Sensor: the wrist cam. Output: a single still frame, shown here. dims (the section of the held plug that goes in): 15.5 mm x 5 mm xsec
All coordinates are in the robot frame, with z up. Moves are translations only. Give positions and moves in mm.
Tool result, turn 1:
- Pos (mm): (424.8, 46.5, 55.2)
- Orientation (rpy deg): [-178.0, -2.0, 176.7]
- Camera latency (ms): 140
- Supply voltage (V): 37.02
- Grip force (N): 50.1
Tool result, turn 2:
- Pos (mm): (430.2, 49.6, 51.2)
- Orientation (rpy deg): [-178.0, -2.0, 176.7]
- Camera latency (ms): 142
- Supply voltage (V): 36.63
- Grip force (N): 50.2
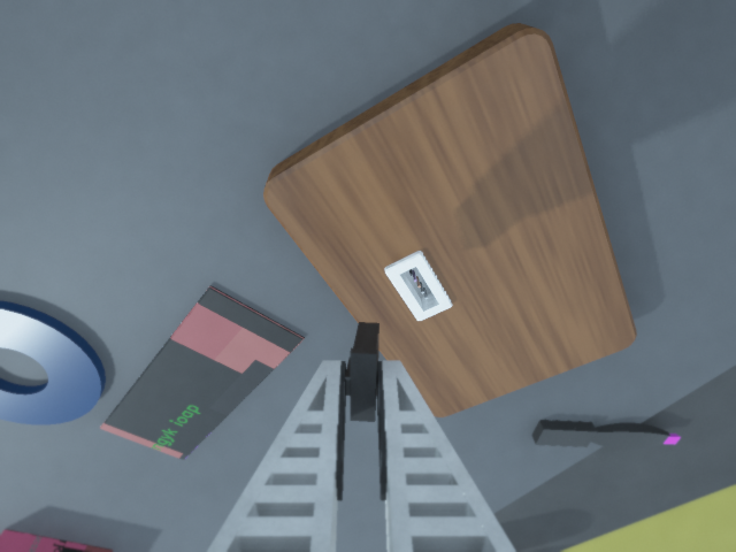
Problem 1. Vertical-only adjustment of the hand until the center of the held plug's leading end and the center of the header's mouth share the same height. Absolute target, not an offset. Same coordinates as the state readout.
(430.2, 49.6, 28.7)

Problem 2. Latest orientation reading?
[-178.0, -2.0, 176.7]

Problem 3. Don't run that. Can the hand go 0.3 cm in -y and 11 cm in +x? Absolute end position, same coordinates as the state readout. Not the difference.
(540.2, 46.6, 51.2)
